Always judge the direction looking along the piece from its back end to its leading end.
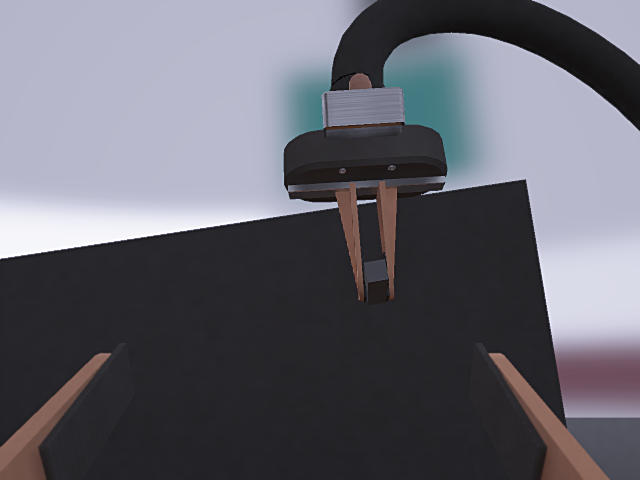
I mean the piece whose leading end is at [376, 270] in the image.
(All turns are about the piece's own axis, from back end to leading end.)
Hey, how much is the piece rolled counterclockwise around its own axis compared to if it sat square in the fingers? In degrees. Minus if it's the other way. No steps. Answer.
-6

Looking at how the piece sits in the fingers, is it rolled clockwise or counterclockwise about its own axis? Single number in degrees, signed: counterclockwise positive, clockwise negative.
-6
